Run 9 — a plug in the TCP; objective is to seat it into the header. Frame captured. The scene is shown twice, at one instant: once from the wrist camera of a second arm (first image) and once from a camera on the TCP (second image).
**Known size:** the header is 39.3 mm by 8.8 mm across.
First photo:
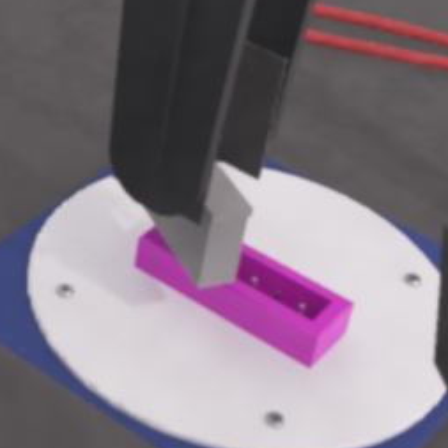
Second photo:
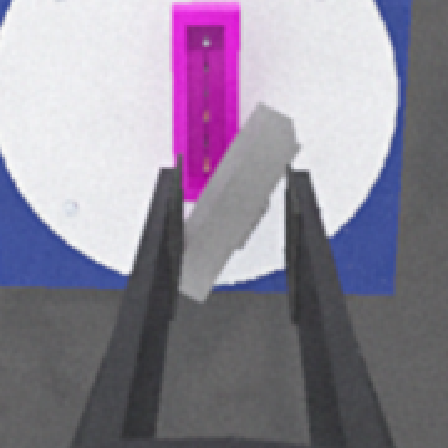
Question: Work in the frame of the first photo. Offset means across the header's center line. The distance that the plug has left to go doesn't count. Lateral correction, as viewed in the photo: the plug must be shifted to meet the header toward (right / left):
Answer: Right
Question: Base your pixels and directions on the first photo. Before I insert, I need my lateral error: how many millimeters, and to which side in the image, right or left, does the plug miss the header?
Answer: 16.1 mm, left
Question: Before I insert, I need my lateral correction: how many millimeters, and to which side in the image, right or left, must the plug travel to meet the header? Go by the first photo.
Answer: 16.1 mm, right
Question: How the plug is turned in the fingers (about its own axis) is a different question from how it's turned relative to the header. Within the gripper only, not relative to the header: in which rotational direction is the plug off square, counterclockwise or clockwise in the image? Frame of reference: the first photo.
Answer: Clockwise
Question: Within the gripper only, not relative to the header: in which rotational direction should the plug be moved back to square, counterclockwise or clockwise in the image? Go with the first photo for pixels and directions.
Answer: Counterclockwise
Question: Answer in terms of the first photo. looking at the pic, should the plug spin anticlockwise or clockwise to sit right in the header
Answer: anticlockwise
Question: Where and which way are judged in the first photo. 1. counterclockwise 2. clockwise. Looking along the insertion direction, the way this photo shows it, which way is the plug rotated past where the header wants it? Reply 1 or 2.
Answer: 2
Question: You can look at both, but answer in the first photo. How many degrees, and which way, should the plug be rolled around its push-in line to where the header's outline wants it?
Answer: 29.8° counterclockwise.
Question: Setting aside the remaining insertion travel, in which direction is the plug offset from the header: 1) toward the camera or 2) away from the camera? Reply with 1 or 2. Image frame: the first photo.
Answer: 2
